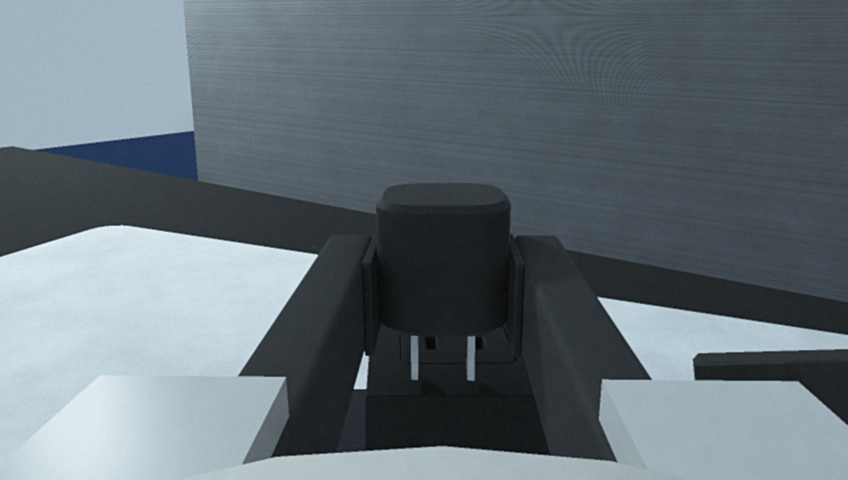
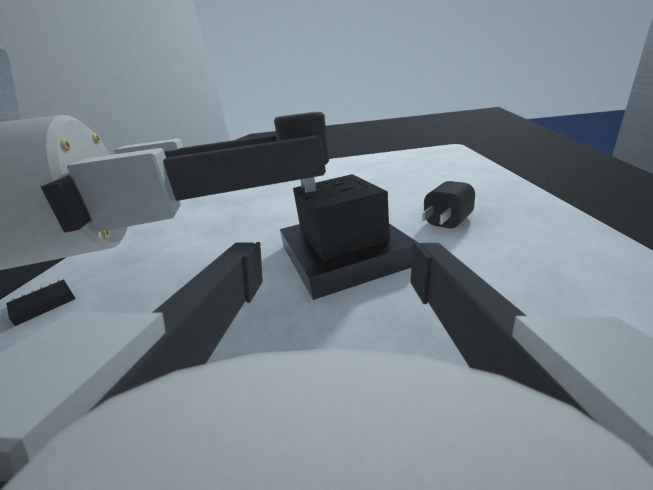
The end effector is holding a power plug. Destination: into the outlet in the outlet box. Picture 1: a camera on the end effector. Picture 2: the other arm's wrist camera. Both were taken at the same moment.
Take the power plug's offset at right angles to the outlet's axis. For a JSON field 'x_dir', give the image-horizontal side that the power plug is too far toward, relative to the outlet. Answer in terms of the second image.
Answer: left
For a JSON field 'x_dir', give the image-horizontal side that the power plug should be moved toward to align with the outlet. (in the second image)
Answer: right
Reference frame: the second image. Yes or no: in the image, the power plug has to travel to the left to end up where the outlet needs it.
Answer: No
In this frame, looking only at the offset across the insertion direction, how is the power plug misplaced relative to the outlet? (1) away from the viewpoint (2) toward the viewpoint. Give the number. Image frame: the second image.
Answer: 2
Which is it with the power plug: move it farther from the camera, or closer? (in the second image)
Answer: Move it farther from the camera, 1.3 mm.
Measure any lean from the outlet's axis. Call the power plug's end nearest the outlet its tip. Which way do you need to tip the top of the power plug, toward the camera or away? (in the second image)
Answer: toward
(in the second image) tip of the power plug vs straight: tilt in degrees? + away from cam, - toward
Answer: -2.2°
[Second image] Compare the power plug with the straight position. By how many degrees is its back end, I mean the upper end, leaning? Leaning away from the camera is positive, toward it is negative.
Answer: +2.2°
